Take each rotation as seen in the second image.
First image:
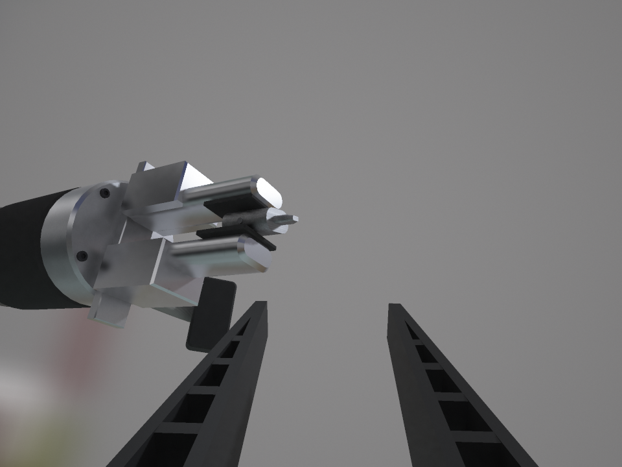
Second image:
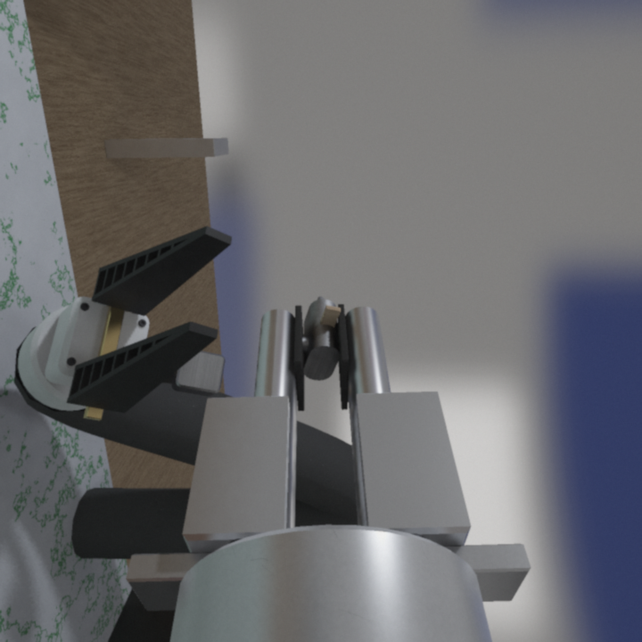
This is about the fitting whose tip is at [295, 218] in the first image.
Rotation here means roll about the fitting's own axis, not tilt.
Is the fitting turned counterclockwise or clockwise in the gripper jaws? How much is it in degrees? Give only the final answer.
clockwise, 17 deg
